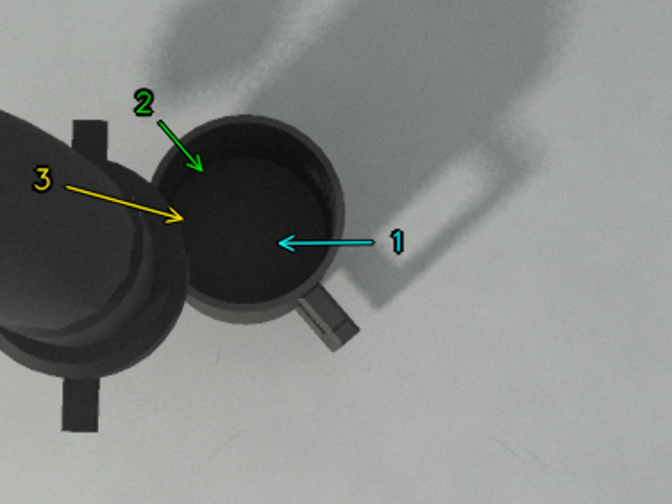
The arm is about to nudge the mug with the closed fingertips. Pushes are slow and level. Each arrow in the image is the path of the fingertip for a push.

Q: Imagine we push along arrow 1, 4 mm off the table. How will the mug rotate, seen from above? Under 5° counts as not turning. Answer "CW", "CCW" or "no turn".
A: no turn
